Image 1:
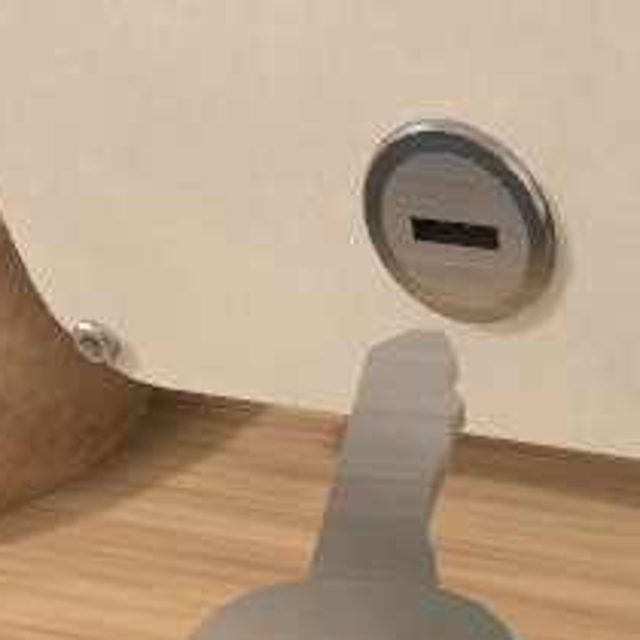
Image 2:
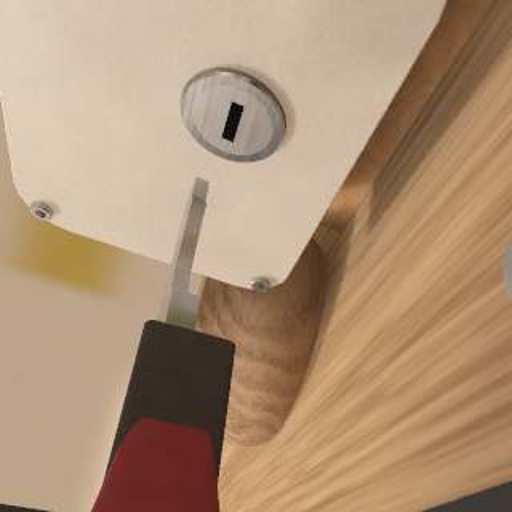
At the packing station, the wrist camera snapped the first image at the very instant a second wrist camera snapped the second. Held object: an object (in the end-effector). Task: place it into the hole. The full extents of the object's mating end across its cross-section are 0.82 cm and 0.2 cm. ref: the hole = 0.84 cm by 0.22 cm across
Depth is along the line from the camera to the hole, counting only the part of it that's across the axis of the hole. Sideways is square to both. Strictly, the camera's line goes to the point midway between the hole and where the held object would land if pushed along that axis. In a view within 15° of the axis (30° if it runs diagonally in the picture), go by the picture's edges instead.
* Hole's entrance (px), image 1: (455, 233)
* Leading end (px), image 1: (429, 341)
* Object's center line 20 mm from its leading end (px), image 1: (392, 513)
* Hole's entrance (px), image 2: (232, 122)
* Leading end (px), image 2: (200, 185)
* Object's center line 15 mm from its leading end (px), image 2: (185, 250)
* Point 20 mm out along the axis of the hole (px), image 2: (209, 210)
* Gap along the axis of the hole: 20.9 mm
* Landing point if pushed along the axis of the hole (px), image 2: (226, 90)
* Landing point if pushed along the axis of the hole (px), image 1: (512, 215)
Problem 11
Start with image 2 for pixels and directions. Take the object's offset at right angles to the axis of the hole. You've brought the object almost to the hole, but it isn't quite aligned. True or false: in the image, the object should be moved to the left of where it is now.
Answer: False
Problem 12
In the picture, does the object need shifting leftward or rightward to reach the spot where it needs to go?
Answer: It needs shifting rightward.
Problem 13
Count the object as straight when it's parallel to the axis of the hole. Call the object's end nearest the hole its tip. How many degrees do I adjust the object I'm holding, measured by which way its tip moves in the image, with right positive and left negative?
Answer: 2°
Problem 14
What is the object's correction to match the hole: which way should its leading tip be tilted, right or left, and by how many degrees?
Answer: Right, 2 degrees
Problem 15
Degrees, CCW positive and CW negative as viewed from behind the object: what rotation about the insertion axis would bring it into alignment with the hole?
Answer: 5°
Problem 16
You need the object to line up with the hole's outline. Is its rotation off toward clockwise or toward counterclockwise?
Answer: It's off toward clockwise.
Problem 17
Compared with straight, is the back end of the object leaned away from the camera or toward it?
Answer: Toward the camera
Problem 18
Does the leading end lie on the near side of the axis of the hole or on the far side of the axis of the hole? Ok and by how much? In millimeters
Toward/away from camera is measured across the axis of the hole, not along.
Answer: Near side, 5.8 mm
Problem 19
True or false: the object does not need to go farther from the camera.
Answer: False
